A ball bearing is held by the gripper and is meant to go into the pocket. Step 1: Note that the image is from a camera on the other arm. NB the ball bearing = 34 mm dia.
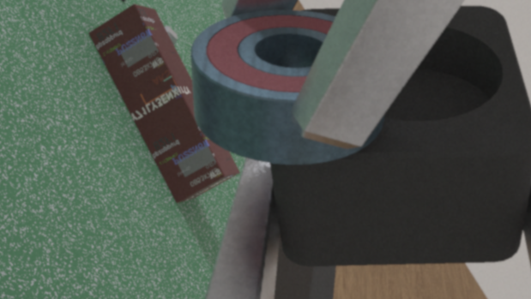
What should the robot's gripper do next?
Swing the ball bearing's rear end 6 degrees left and 6 degrees to the near side, pivoting on its leading end. Move the ball bearing 24.2 mm right and 15.9 mm to the far side. Then guide it straight in.
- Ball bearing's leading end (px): [290, 109]
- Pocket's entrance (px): [416, 68]
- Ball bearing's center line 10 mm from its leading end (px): [292, 60]
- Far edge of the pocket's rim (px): [410, 23]
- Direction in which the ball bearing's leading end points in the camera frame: [-0.09, 0.81, 0.58]
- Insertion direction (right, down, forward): [0.01, 0.75, 0.67]
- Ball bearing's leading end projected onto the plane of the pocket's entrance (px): [292, 121]
